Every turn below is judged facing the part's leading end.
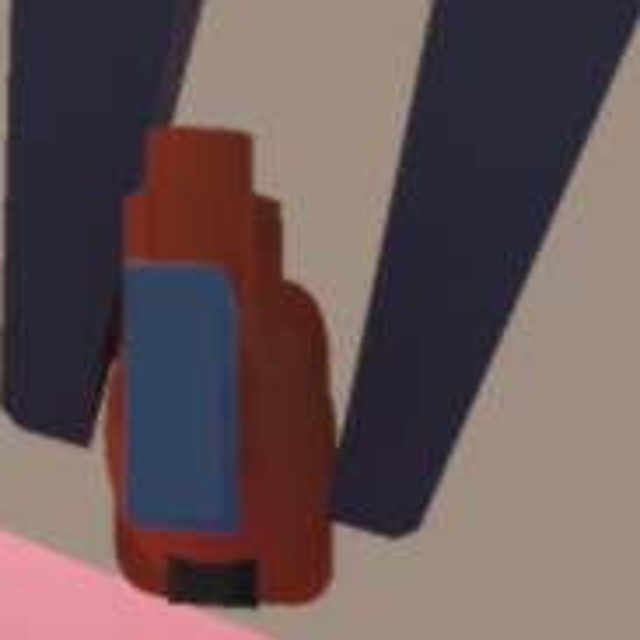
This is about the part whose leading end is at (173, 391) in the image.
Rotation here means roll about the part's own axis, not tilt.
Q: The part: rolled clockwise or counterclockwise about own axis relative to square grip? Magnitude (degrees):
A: counterclockwise, 13°
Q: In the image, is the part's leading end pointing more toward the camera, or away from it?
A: toward
